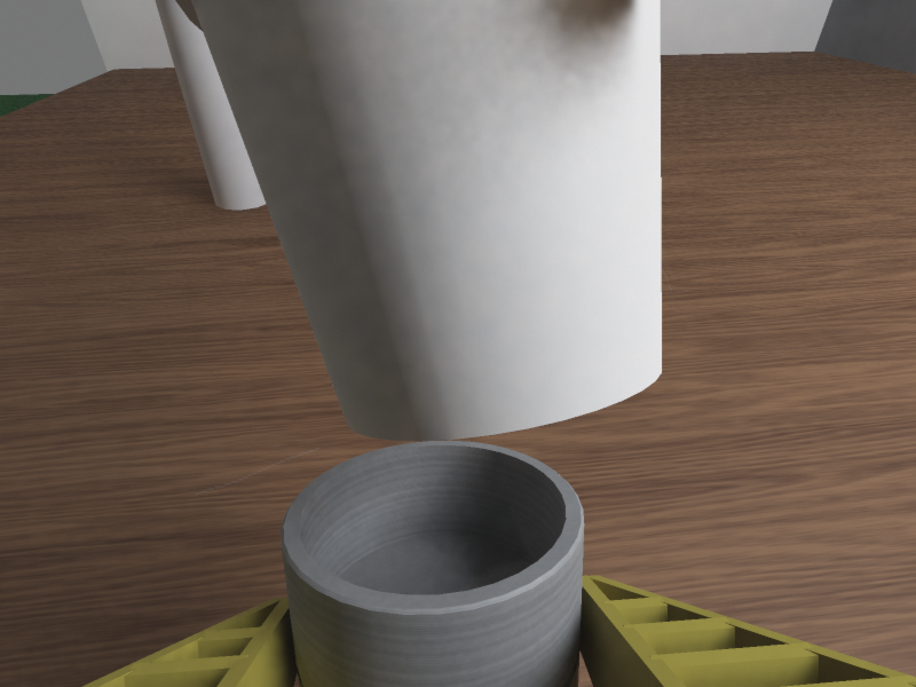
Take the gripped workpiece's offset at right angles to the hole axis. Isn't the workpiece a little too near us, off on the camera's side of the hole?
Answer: Yes
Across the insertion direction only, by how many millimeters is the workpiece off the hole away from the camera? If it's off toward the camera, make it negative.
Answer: -10.5 mm
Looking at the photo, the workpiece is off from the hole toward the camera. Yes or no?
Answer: Yes
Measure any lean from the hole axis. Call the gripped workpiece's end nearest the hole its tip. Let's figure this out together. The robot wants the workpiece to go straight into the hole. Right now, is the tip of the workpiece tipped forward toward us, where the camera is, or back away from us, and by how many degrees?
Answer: Forward toward us, 6 degrees.
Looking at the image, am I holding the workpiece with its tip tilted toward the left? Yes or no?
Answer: No
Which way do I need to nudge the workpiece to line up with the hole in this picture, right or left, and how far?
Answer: Left, 8.8 mm
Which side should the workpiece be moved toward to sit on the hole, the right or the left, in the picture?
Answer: left
